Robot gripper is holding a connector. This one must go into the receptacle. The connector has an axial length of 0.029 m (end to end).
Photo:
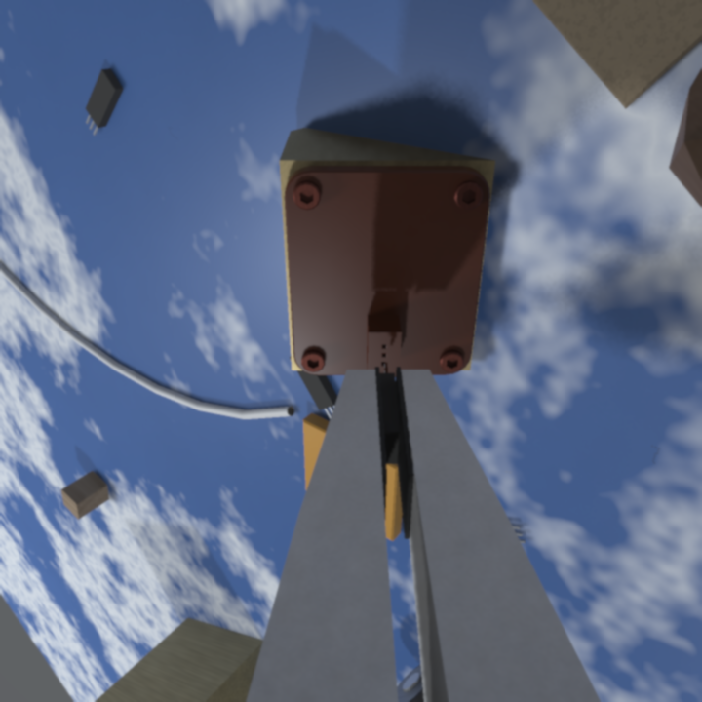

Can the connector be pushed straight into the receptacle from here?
Yes. It's lined up and straight, so guide it straight in.
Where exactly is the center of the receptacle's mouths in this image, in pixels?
(384, 355)
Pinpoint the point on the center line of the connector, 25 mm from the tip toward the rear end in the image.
(389, 437)
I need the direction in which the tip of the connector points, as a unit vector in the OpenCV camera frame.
[0.01, -0.52, 0.85]
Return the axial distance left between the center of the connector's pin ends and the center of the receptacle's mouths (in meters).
0.0077 m
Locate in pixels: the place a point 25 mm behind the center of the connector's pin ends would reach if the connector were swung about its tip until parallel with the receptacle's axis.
(391, 437)
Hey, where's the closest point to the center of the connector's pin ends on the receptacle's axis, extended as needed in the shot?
(385, 371)
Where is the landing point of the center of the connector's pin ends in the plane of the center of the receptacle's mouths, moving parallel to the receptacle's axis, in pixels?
(384, 355)
